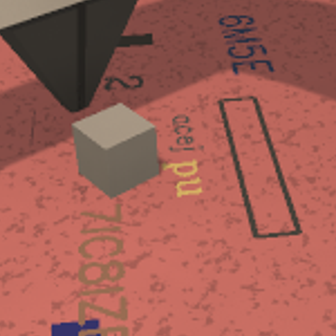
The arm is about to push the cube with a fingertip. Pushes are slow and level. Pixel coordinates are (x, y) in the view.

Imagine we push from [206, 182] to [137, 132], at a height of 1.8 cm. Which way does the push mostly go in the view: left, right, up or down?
left

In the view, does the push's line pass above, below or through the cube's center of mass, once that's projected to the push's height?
Above it

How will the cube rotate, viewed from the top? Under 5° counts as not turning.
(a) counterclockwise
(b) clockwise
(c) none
a
